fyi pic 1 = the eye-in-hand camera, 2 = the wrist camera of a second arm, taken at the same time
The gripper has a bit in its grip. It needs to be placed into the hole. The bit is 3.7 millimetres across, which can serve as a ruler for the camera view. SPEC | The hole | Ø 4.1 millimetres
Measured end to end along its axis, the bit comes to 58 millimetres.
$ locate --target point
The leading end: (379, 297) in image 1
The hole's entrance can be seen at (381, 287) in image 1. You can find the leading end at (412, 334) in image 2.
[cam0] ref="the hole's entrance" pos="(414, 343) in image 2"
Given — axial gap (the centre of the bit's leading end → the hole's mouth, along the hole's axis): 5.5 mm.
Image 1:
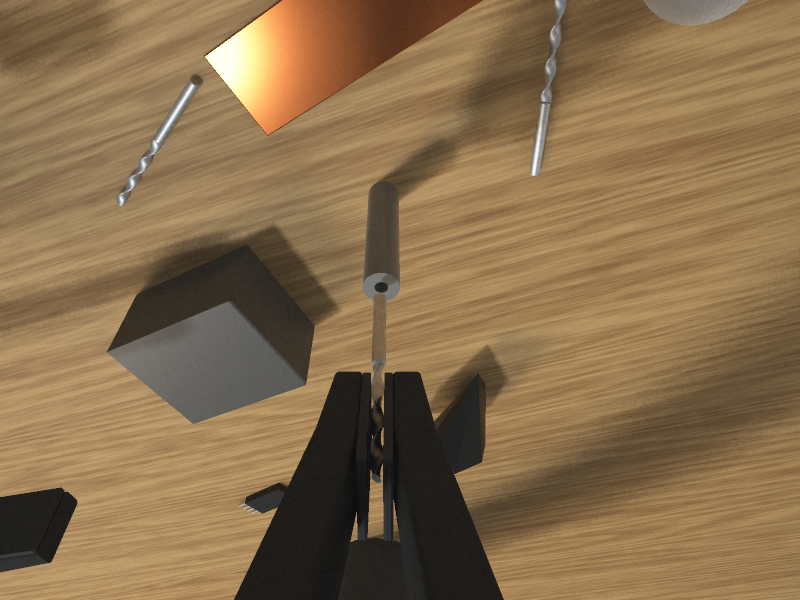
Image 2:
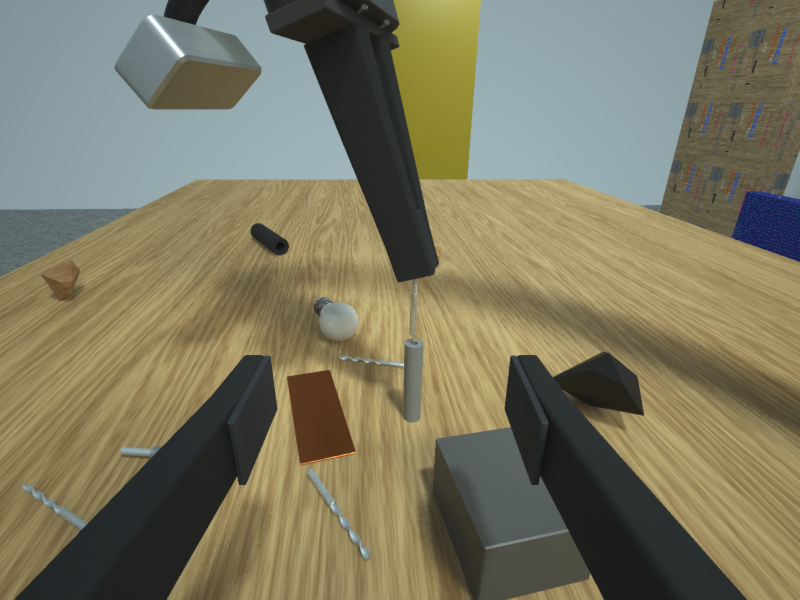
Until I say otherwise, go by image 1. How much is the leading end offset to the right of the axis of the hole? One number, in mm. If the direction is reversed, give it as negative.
-0.3
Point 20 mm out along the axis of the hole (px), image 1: (380, 335)
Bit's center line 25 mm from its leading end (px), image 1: (378, 362)
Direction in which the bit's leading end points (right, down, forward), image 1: [0.00, -0.66, 0.75]
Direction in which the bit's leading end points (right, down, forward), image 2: [-0.02, 0.91, 0.40]
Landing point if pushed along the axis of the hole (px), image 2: (412, 343)
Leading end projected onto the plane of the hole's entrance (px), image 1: (380, 285)
